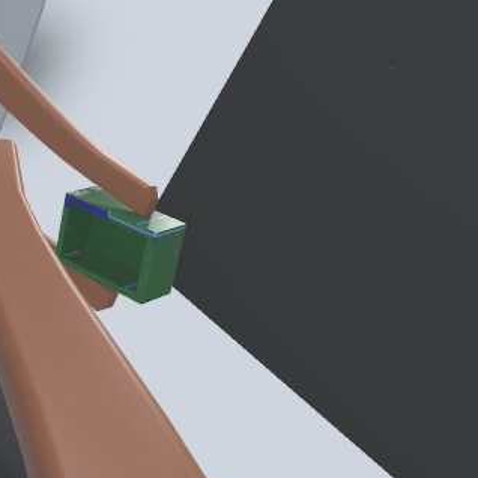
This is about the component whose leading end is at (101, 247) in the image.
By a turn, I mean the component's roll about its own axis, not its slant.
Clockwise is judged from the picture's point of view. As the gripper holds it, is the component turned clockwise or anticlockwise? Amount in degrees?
Anticlockwise, 10°
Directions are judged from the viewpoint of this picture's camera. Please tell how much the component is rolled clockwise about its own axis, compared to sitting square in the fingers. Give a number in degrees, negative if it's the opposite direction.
-10
